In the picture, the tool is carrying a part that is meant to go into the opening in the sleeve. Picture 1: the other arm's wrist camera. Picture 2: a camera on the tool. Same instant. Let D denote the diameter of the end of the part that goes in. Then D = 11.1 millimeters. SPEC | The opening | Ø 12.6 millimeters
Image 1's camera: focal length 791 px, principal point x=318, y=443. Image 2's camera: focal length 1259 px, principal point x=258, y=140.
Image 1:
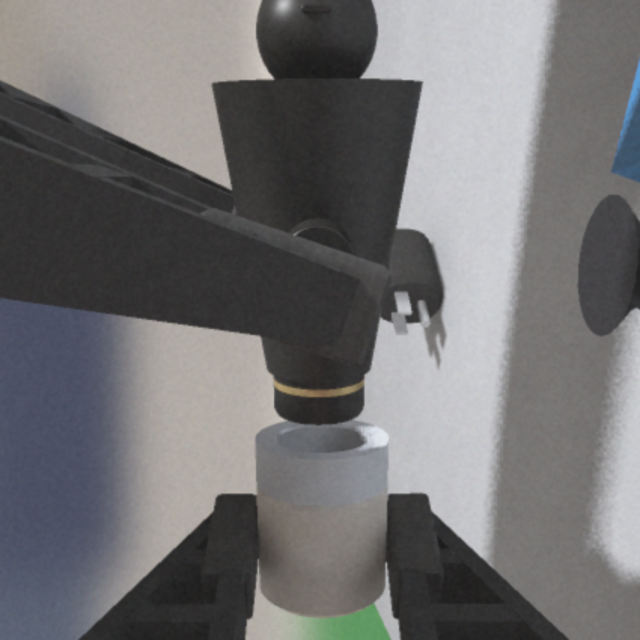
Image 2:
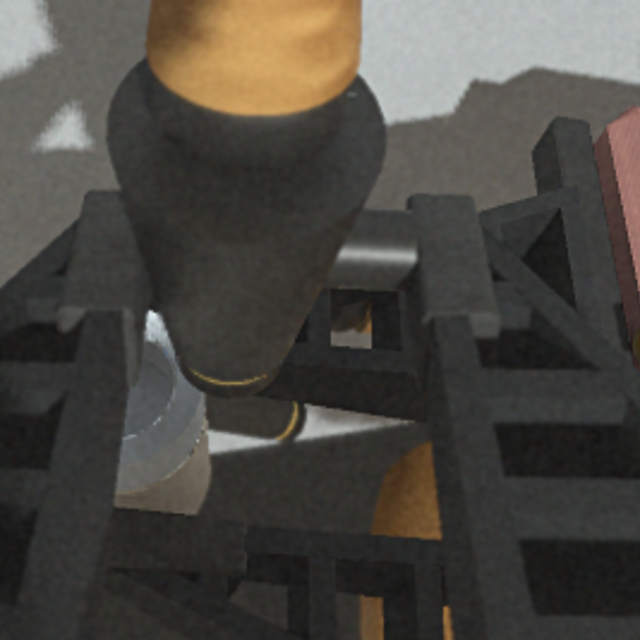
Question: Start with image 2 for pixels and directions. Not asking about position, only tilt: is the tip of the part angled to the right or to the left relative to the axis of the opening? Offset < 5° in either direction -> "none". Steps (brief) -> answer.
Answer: Tip at x=229, y=352
30 mm back along its center line: x=243, y=178
If it were straight, that would be at x=220, y=177
The difference has a component of 22.1 px to the right
At about 11.95 px/mm, that's 22.1 / 11.95 = 1.8 mm
Its tail end leans asin(1.8 / 30) = 3° that way, so its tip points to the left
Final answer: none
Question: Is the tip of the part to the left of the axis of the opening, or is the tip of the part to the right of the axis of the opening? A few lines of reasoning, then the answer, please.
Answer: Tip at x=229, y=352, opening at x=114, y=382
Gap along the axis ≈ 7.6 mm
Pushed straight in, it lands at x=231, y=387
Its miss has a component of 115.0 px to the right
Scale that way ≈ 9.38 px/mm
Offset = 115.0 / 9.38 = 12.3 mm
Final answer: right
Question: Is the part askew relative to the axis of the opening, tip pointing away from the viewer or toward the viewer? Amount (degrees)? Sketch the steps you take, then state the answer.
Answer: Tip at x=229, y=352
30 mm back along its center line: x=243, y=178
If it were straight, that would be at x=220, y=177
The difference has a component of 3.3 px toward the viewer
At about 9.6 px/mm, that's 3.3 / 9.6 = 0.3 mm
Its tail end leans asin(0.3 / 30) = 1° that way, so its tip points away from the viewer
Final answer: away, 1°
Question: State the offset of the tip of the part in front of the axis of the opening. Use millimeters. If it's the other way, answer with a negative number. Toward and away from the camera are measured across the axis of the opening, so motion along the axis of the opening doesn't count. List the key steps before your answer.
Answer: Image 2: tip at x=229, y=352, opening at x=114, y=382
Image 1: tip at x=319, y=410, opening at x=321, y=437
Let g be the gap along the axis, d the offset away from image 2's camera, and s the offset to the right in image 2
s ≈ 12.3 mm
In image 2 it looks 0.4 mm out along the axis: 0.47 g + 0.88 d - 0.08 s = 0.4
In image 1 it looks 3.3 mm out along the axis: 0.95 g + 0.05 d - 0.31 s = 3.3
Solving: g = 7.6 mm, d = -2.5 mm
Final answer: 2.5
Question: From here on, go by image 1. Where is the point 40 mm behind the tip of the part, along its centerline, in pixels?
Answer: x=316, y=48
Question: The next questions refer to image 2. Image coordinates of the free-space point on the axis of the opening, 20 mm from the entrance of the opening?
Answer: x=94, y=283
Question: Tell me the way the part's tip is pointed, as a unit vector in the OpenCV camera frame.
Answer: [-0.06, 0.62, 0.78]
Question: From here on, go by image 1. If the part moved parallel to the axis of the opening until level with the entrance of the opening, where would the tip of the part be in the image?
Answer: x=319, y=468
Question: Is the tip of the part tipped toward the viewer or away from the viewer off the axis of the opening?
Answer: away
